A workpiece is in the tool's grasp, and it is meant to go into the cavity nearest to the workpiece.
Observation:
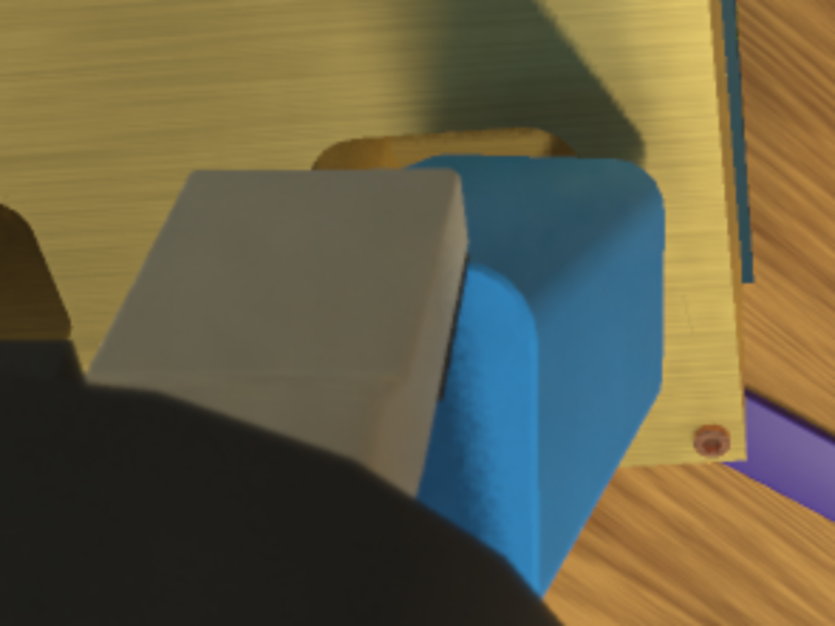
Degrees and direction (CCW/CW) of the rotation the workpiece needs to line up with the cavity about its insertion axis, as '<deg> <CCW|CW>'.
4 CCW

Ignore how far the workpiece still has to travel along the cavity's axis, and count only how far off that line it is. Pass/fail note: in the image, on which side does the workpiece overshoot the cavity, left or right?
Right

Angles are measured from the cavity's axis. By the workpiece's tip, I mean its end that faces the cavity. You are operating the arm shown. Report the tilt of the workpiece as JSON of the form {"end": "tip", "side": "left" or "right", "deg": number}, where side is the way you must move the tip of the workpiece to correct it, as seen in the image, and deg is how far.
{"end": "tip", "side": "left", "deg": 12}

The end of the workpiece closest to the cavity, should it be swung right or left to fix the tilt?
It should be swung left.

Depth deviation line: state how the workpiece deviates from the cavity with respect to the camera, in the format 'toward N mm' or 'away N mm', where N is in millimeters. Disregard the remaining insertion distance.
toward 7.2 mm

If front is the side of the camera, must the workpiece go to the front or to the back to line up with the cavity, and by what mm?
To the back, 7.2 mm.

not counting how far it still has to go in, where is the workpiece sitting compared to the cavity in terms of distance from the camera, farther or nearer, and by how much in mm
nearer, 7.2 mm

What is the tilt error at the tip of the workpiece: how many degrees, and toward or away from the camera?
24° away from the camera
